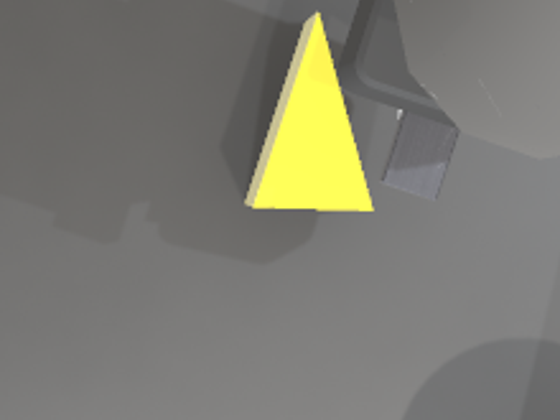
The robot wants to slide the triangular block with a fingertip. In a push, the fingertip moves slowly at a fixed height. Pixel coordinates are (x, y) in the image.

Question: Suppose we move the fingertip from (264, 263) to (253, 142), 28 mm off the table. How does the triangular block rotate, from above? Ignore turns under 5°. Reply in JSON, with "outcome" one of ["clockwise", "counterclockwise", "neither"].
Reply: {"outcome": "clockwise"}
